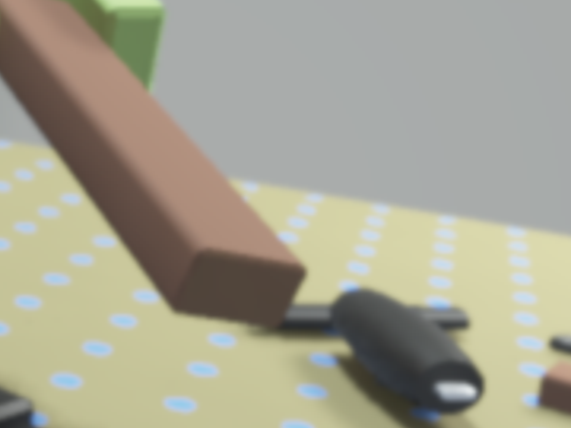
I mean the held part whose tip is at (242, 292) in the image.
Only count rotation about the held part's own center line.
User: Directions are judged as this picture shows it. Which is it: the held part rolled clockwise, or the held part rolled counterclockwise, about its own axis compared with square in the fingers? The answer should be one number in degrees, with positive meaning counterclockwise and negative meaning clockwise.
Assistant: -16
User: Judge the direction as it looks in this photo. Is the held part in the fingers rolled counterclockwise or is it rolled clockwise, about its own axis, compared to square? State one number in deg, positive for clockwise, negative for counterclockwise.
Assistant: 16
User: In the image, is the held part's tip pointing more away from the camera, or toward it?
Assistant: Toward
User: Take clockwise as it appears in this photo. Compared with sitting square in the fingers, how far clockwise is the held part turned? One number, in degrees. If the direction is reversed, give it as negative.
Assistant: 16
